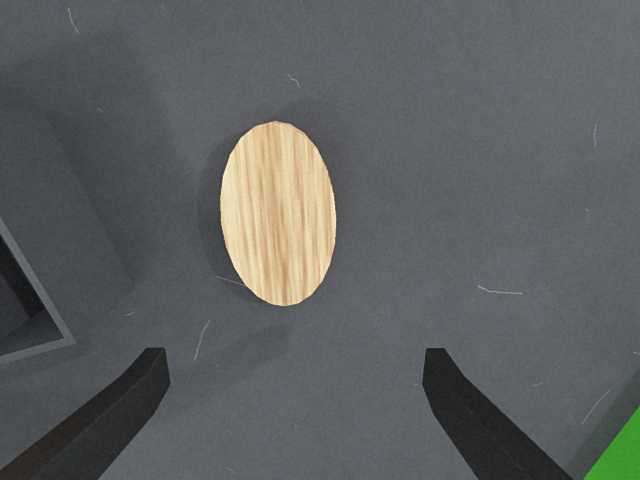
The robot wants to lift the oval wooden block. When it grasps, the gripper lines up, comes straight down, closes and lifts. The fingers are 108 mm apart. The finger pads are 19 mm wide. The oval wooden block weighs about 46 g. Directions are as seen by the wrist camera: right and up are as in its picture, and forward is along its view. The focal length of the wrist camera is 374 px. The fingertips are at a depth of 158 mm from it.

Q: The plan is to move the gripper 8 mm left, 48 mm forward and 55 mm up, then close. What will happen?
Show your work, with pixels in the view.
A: Open fingertips: (188, 236) and (384, 237)
Their height above the table: 7 mm
Way in: clear.
The fingers overlap it by 10 mm from their tips.
Width at the pads: 58 mm
Once gripped, the pads press on it about 5° from head-on.
Weight: about 46 g
Center of mass: (280, 217), 11 mm horizontally from the middle of where it's gripped
The pads can hold that.
Answer: It's held firmly, and lifts cleanly.
